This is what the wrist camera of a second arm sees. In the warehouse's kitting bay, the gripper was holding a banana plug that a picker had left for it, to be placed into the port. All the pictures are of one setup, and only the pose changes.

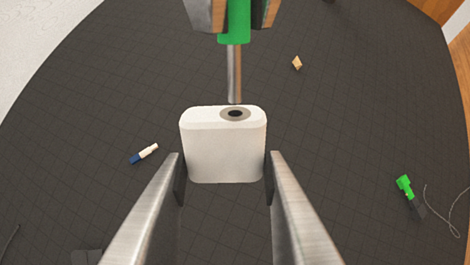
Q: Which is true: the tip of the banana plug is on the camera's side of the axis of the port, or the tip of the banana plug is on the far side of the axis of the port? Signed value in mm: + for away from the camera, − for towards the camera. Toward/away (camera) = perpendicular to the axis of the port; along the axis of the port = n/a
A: 0.0
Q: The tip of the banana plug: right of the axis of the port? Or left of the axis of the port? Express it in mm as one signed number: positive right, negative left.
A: 0.0
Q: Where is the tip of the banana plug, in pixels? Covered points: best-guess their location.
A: [235, 102]
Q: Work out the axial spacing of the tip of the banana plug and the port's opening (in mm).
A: 3.6 mm

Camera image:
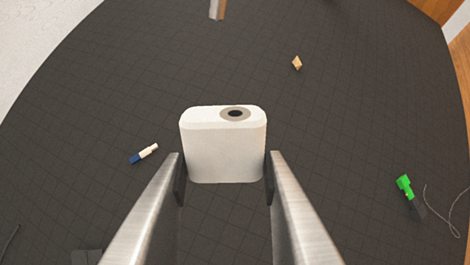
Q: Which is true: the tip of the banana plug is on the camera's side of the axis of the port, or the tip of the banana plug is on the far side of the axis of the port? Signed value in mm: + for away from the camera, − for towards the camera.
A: -0.6
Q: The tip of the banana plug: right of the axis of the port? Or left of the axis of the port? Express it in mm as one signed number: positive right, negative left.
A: -4.2
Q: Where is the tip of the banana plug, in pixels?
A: [216, 19]
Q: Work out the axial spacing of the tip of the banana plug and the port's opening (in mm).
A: 27.6 mm

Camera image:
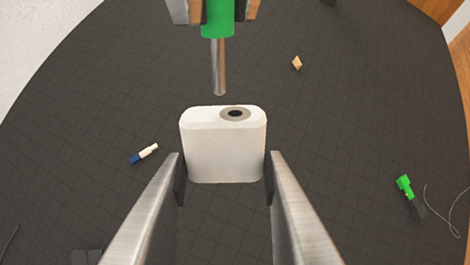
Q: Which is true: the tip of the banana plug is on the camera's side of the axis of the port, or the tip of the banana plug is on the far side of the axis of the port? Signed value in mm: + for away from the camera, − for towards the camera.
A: 2.4
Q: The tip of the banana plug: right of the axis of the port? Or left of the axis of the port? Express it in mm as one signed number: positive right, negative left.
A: -4.3
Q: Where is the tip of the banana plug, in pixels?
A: [219, 93]
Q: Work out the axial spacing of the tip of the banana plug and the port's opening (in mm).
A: 5.8 mm

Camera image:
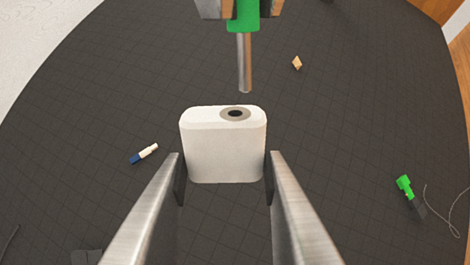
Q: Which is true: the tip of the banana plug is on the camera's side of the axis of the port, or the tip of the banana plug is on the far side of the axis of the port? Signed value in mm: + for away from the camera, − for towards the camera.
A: 1.7
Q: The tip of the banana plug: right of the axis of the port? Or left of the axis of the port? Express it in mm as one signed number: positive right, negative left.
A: 3.0
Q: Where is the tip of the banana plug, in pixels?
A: [245, 90]
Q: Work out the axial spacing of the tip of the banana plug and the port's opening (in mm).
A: 6.6 mm

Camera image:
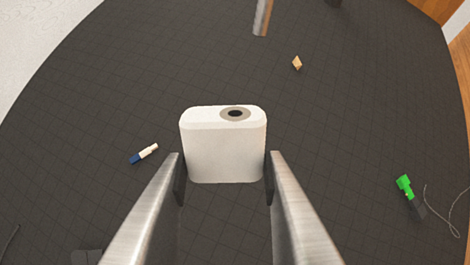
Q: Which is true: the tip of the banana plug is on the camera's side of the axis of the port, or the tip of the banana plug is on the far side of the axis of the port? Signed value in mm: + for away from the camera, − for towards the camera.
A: 4.1
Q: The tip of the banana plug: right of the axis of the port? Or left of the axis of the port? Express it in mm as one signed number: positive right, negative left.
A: 6.6
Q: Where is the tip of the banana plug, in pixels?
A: [259, 35]
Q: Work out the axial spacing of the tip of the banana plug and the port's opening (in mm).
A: 22.6 mm

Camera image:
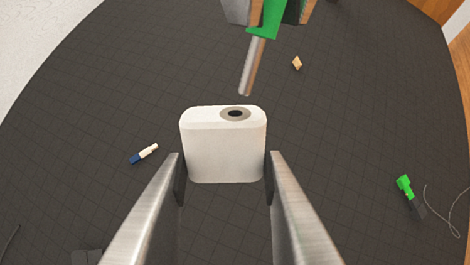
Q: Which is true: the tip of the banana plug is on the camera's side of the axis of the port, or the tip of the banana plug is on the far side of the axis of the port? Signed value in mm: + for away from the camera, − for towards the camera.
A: 2.0
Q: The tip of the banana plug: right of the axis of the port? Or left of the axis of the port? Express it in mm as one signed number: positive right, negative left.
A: 2.5
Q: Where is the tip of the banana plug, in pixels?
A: [243, 94]
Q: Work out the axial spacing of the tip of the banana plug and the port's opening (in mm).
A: 5.3 mm

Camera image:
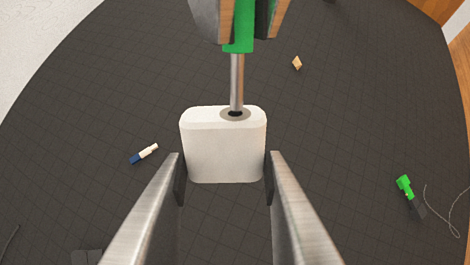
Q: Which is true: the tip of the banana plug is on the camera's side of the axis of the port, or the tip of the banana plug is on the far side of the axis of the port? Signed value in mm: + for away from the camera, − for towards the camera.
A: 1.3
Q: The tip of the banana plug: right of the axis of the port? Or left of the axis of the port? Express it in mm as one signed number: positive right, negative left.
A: 0.4
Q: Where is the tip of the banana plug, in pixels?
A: [236, 110]
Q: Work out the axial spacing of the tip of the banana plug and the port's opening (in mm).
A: 0.3 mm

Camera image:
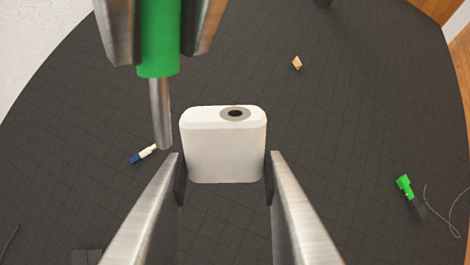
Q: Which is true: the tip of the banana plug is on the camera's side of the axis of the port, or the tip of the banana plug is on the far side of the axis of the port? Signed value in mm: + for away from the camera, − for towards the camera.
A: -16.3
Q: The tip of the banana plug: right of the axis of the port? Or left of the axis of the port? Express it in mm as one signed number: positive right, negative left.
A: -19.4
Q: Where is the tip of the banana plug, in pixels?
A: [164, 146]
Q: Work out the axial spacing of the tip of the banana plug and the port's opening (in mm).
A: 2.5 mm
